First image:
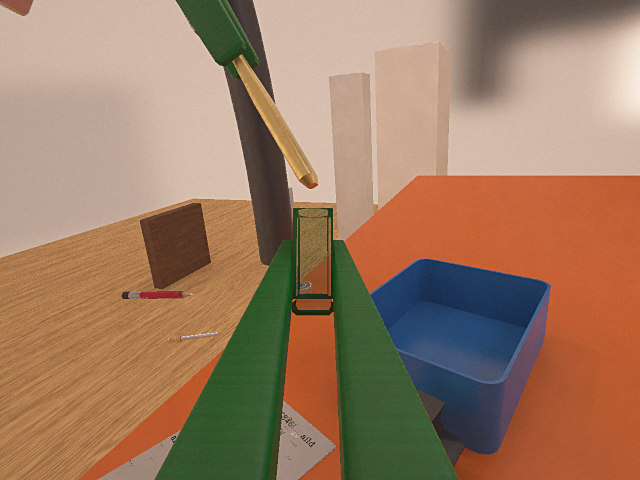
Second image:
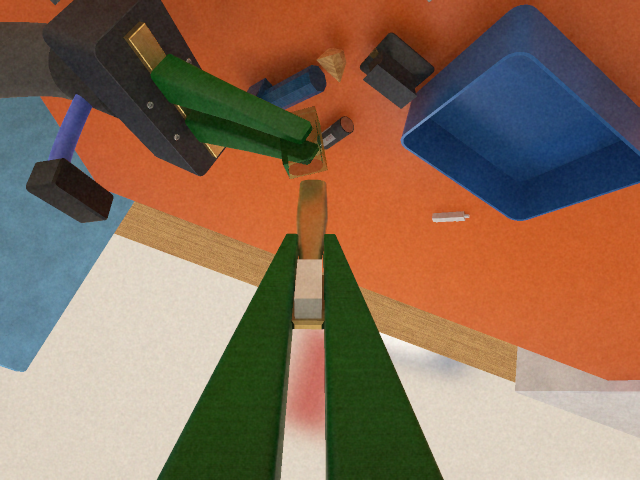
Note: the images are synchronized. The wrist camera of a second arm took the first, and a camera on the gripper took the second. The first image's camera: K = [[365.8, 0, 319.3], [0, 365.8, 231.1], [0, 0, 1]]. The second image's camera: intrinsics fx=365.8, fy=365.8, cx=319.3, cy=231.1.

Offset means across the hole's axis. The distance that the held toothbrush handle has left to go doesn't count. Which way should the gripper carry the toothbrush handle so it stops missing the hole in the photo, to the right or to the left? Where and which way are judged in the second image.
It should carry it to the left.
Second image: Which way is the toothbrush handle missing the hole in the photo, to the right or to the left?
It's missing it to the right.
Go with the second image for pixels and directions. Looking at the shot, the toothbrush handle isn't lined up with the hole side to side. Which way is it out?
Right
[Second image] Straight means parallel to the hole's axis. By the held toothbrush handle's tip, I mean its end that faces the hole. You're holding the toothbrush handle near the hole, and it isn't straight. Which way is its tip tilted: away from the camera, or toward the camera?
away
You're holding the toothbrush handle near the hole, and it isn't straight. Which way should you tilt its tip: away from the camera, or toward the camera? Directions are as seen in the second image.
toward
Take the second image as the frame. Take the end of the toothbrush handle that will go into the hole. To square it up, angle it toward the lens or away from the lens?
Toward the lens
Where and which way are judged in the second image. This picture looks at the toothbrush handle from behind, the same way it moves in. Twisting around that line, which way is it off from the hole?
Clockwise.
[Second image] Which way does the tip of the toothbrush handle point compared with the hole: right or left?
Right
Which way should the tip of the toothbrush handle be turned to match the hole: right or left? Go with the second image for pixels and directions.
Left
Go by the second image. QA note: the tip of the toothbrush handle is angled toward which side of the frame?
Right
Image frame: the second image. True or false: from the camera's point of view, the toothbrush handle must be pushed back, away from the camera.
True
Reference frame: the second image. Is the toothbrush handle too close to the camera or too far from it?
Too close
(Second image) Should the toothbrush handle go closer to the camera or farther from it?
Farther
